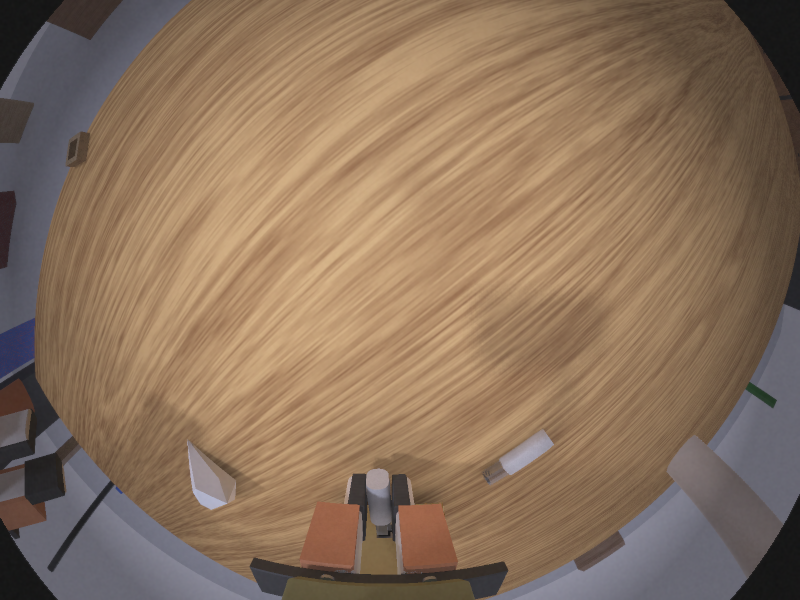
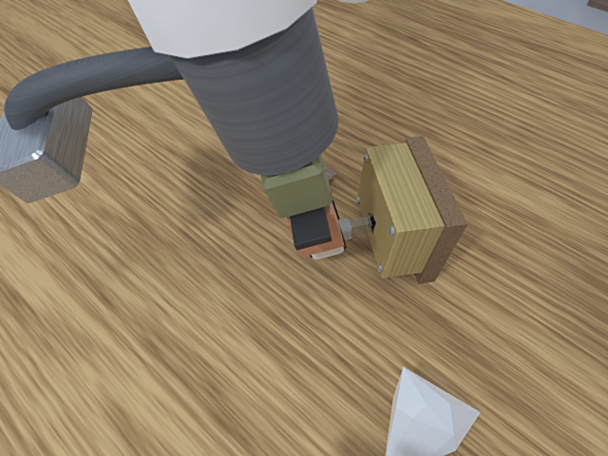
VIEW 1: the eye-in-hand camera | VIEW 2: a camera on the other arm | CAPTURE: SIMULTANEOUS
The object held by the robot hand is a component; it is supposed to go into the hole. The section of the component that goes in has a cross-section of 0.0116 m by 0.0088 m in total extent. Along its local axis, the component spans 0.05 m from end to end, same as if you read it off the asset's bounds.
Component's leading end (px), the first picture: (382, 527)
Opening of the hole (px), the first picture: (384, 528)
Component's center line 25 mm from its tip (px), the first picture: (380, 506)
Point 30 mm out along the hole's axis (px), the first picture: (383, 504)
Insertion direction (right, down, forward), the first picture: [-0.01, 0.96, 0.27]
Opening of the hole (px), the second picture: (372, 223)
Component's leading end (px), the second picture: (369, 224)
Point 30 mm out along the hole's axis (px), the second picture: (331, 229)
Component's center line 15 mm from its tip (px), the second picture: (349, 228)
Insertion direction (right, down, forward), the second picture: [0.99, -0.13, 0.10]
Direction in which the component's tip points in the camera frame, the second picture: [0.98, -0.18, 0.08]
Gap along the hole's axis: 2.5 mm
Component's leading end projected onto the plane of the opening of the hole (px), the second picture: (373, 224)
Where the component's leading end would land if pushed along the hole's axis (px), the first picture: (382, 529)
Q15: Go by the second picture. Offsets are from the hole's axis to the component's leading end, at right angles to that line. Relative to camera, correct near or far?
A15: Far
